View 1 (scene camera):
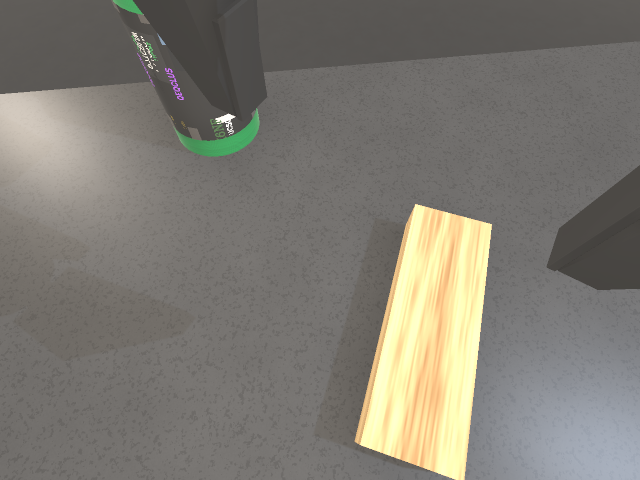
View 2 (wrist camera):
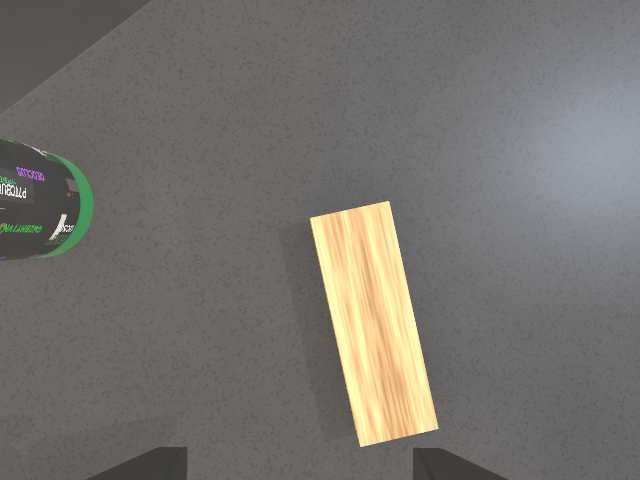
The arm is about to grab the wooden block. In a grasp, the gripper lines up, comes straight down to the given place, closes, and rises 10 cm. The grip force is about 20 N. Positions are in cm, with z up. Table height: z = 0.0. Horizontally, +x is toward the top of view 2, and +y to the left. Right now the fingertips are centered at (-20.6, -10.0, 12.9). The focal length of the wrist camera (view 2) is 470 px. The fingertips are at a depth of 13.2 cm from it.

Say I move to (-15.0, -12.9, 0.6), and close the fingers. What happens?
It's held firmly, and lifts cleanly.
